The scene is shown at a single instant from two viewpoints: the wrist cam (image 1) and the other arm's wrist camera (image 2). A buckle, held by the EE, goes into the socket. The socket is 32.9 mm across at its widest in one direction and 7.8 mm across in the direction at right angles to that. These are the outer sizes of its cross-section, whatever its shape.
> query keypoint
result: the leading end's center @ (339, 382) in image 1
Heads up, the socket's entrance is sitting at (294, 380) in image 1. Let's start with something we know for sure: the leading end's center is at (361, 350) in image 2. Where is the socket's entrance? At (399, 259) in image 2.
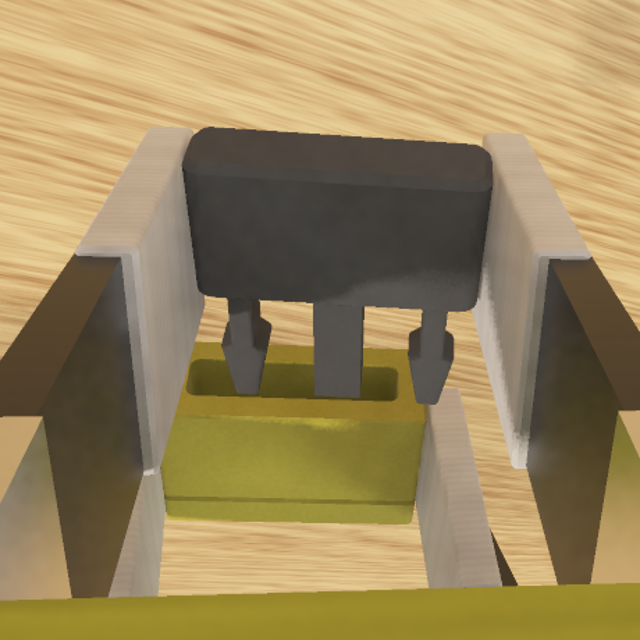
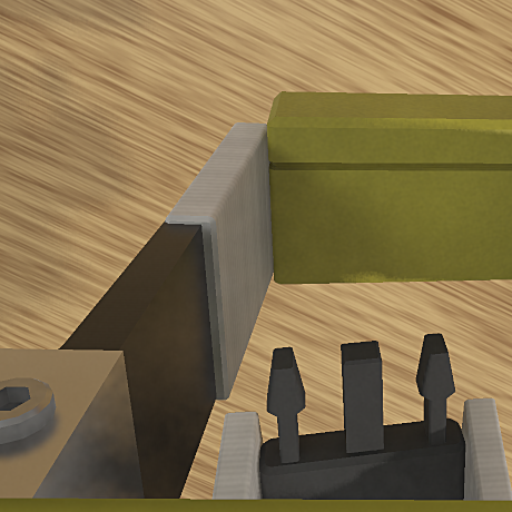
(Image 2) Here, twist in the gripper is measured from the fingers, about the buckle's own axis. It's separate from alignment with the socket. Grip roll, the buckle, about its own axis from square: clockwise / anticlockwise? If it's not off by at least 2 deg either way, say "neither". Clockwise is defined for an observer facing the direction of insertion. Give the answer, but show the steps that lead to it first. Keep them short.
Across its leading end, its midline runs from (272, 359) to (445, 342)
Square in the fingers, that would run from (273, 354) to (446, 346)
So it's rolled about 5° clockwise
=> Clockwise
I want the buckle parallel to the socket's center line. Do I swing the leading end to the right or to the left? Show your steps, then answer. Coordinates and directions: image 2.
Leading end at (361, 350)
30 mm back along its center line: (365, 491)
If it were straight, that would be at (359, 489)
The difference has a component of 5.5 px to the right
At about 5.58 px/mm, that's 5.5 / 5.58 = 1.0 mm
Its tail end leans asin(1.0 / 30) = 2° that way, so its leading end points to the left
=> Right
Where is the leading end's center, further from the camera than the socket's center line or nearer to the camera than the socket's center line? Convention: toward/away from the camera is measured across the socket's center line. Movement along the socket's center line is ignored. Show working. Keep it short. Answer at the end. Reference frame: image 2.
Image 2: leading end at (361, 350), socket at (399, 259)
Image 1: leading end at (339, 382), socket at (294, 380)
Let g be the gap along the axis, d the offset away from image 2's camera, and s the offset to the right in image 2
s ≈ -6.2 mm
In image 2 it looks 15.1 mm out along the axis: 0.88 g - 0.47 d - 0.01 s = 15.1
In image 1 it looks -0.4 mm out along the axis: 0.68 g + 0.73 d = -0.4
Solving: g = 11.2 mm, d = -11.0 mm
=> Nearer
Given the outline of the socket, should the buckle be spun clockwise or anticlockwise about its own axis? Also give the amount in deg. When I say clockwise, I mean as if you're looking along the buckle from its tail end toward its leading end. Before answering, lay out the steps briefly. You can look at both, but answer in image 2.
Across its leading end, its midline runs from (272, 359) to (445, 342)
Matched to the socket, that would run from (273, 355) to (446, 345)
So it's rolled about 4° clockwise
=> 4 deg anticlockwise
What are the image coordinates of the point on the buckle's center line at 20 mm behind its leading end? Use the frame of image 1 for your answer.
(339, 277)
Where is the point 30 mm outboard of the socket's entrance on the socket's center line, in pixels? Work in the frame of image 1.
(295, 229)
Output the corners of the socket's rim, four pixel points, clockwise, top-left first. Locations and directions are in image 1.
(191, 358), (398, 365), (399, 401), (184, 395)
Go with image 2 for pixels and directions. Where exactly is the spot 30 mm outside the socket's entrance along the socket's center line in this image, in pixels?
(395, 400)
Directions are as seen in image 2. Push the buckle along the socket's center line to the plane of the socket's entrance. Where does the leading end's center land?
(361, 291)
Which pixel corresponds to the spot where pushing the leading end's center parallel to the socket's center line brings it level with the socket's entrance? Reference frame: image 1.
(336, 433)
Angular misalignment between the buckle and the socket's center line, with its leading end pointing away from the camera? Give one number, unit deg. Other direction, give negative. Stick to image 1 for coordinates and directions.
+1
